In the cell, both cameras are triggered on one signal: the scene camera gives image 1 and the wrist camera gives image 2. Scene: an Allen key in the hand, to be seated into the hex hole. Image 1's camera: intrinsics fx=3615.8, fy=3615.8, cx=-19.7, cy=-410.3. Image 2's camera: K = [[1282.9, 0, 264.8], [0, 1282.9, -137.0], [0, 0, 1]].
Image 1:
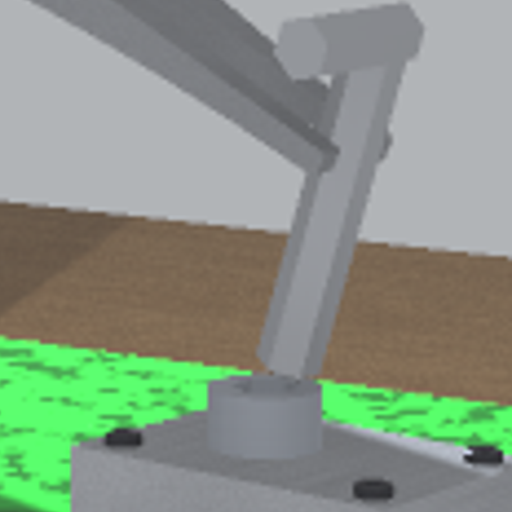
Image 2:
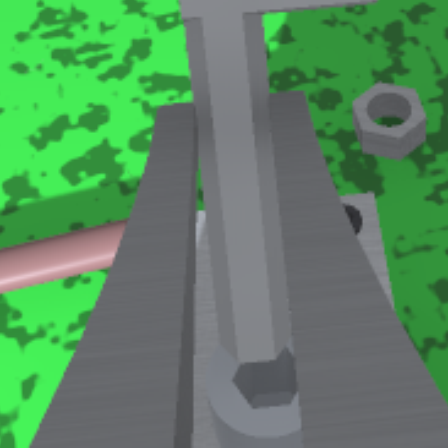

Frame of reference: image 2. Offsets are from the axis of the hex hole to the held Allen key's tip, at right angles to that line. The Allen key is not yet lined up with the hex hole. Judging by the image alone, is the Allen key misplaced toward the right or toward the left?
Toward the left
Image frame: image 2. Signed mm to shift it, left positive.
-1.2 mm
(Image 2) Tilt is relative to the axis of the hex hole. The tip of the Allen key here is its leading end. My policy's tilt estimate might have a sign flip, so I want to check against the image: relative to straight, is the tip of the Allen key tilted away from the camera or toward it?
The tip is tilted toward the camera.
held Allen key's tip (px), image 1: [286, 367]
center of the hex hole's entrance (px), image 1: [264, 386]
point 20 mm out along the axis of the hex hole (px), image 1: [264, 250]
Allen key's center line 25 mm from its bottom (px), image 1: [329, 212]
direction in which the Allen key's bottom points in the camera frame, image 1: [-0.23, 0.95, 0.22]
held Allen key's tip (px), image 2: [256, 343]
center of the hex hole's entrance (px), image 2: [269, 376]
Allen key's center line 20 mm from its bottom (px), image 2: [243, 215]
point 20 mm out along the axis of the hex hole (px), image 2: [257, 287]
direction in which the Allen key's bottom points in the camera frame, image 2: [0.08, 0.94, 0.32]
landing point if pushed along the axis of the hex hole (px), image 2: [257, 356]
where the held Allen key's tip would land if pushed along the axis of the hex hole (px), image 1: [286, 387]
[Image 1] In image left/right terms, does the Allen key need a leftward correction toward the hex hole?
Yes
